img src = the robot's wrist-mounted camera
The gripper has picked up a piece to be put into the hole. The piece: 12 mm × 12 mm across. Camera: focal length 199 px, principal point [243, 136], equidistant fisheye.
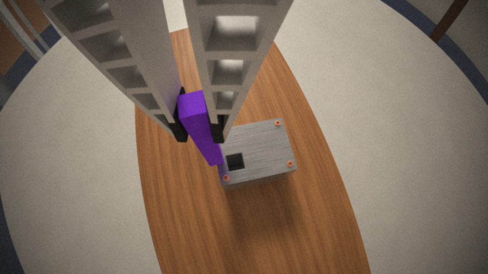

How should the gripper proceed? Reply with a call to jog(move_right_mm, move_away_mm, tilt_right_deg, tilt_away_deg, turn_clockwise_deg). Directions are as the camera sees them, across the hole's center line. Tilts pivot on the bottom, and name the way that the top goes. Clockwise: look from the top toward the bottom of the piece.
jog(14.2, -7.7, 0, 0, 2)

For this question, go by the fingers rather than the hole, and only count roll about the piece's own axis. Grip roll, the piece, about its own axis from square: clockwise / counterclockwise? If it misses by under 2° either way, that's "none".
counterclockwise

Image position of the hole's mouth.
[235, 161]

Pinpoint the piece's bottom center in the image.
[215, 157]

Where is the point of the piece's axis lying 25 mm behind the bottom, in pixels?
[211, 148]

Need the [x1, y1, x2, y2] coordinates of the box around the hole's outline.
[225, 152, 244, 171]

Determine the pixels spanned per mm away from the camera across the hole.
1.2

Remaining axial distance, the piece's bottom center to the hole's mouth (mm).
Hard to tell at this size: about 0 to 11 mm. A closer look would help.

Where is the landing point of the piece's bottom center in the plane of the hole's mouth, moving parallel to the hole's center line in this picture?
[216, 158]
